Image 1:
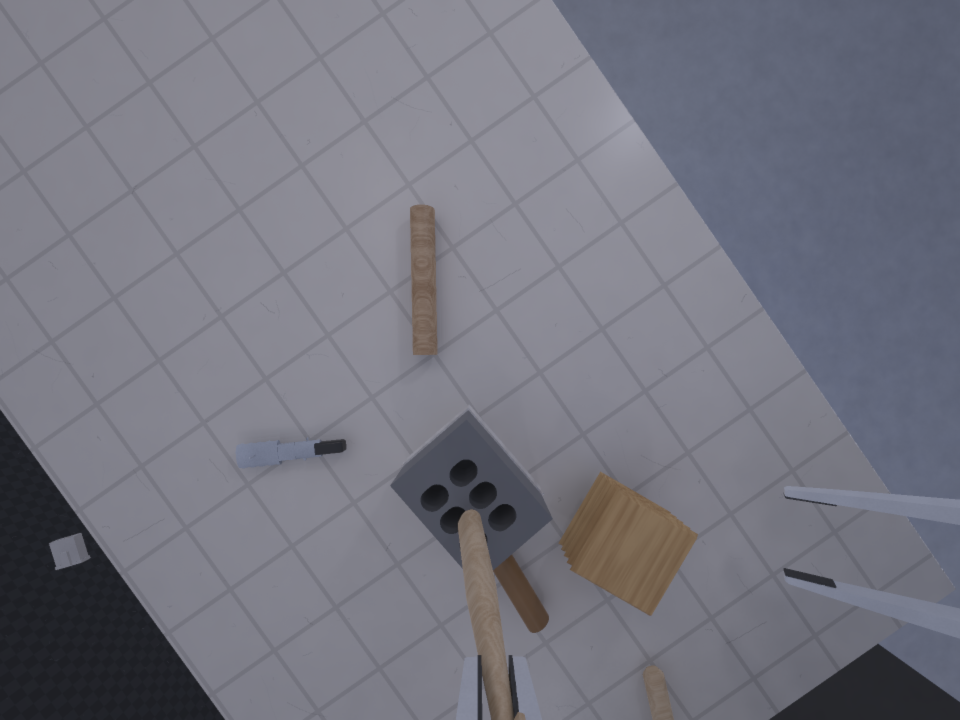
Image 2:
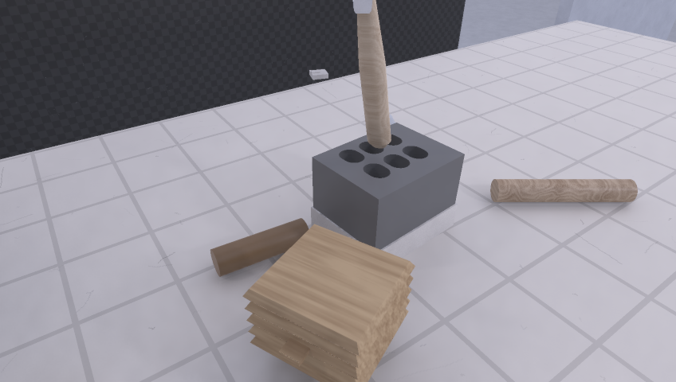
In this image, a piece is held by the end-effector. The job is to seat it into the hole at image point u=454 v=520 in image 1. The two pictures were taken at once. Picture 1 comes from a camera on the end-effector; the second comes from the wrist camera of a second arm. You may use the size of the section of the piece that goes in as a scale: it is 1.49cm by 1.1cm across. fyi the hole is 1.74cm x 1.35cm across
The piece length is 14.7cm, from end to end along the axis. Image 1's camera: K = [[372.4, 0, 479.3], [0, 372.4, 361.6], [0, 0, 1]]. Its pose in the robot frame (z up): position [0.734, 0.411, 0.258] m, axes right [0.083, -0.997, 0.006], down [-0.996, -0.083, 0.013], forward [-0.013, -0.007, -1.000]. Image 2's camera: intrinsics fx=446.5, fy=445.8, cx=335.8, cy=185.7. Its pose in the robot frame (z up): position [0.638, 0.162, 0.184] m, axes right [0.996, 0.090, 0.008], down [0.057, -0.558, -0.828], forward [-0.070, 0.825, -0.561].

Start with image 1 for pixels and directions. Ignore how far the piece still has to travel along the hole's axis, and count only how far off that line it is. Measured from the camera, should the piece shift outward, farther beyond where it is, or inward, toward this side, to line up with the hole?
Outward

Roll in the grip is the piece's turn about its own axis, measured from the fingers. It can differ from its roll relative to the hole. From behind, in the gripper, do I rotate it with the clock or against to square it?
against

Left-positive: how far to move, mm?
8.1 mm

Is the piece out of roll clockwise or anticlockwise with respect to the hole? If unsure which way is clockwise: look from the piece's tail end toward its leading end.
Anticlockwise

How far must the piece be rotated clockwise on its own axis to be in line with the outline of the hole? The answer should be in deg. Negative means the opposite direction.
24

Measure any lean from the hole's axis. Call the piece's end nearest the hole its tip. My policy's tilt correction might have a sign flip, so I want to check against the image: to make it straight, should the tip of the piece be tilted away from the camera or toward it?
The tip should be tilted away from the camera.

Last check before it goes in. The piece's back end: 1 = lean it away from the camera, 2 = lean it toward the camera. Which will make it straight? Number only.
2

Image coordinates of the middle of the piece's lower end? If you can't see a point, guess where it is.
(468, 517)

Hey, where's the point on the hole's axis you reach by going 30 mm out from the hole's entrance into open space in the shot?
(450, 546)

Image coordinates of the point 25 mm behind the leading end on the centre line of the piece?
(473, 546)

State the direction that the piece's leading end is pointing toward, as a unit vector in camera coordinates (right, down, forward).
[-0.13, -0.16, 0.98]

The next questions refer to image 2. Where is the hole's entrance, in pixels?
(371, 147)

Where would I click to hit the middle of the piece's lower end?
(379, 145)

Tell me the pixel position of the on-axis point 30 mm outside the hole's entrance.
(373, 104)

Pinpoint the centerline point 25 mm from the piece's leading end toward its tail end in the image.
(376, 110)

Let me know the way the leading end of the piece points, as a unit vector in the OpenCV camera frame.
[0.14, 0.75, 0.65]

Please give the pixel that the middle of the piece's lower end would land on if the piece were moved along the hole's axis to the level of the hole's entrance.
(379, 154)

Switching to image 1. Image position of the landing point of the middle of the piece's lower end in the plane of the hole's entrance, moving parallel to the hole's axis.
(468, 512)
